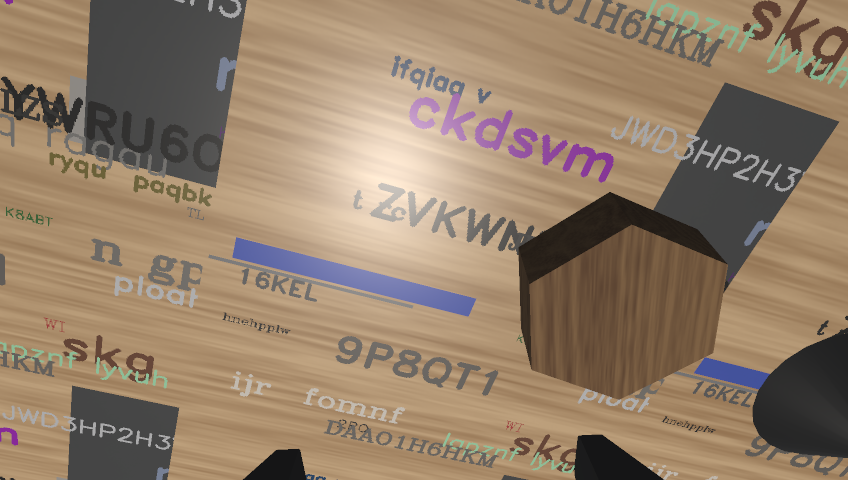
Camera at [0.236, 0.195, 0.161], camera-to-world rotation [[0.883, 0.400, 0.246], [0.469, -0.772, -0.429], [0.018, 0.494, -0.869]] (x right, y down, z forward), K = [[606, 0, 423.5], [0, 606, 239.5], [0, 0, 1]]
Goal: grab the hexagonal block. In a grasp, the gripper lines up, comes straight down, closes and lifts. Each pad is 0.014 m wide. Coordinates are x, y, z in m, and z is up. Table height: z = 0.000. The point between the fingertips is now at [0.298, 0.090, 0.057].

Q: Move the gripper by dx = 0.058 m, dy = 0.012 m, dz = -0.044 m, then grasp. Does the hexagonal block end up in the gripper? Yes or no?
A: No

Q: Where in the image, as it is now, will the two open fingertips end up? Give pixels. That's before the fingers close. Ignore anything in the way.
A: [501, 389] and [709, 379]

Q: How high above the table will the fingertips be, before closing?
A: 0.013 m

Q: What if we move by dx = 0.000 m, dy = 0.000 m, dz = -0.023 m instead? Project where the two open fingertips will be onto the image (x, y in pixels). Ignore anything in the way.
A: [315, 400] and [556, 389]

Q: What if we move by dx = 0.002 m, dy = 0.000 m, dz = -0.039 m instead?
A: [329, 363] and [551, 352]

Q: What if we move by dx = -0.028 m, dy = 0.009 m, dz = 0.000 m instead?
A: [207, 404] and [499, 390]

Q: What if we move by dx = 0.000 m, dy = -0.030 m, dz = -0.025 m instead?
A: [278, 458] and [499, 448]

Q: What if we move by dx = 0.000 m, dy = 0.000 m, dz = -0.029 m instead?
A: [319, 384] and [552, 373]

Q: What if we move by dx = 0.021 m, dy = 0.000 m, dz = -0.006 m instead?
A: [380, 472] and [635, 460]
